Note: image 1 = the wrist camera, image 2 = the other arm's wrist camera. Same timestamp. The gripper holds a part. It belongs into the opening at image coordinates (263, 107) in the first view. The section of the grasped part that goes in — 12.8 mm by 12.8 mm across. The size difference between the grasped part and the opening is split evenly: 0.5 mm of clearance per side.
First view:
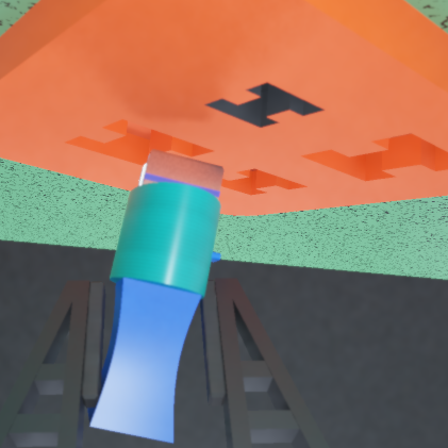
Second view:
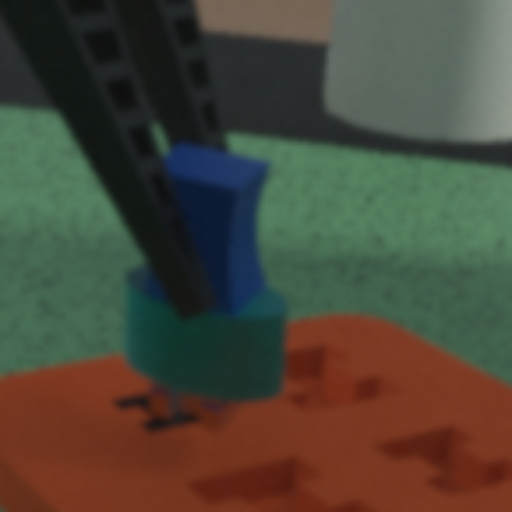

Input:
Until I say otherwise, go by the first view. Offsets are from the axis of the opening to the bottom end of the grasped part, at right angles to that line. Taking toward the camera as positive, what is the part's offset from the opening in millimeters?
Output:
-10 mm
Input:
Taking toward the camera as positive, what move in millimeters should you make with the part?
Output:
10 mm
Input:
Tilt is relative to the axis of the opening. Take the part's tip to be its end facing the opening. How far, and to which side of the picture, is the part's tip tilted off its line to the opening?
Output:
6° to the right
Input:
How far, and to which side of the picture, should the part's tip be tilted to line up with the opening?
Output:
6° to the left
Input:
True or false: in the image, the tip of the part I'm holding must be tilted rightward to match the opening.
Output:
False
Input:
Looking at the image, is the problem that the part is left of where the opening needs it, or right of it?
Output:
It's left of it.
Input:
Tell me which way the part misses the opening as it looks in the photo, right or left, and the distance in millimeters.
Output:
Left, 13 millimeters
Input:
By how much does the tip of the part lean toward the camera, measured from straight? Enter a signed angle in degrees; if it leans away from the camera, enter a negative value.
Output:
-2°
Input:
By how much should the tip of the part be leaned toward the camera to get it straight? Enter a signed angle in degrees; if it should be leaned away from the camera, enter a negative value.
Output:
2°
